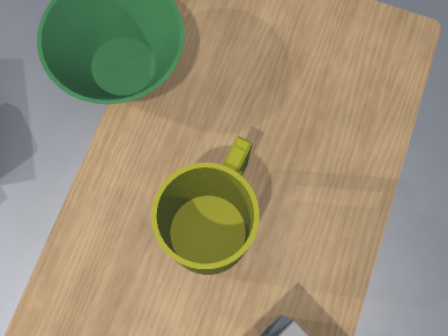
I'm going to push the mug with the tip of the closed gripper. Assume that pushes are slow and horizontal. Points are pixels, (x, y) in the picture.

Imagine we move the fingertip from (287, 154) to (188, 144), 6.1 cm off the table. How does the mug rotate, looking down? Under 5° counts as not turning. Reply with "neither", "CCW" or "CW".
CCW
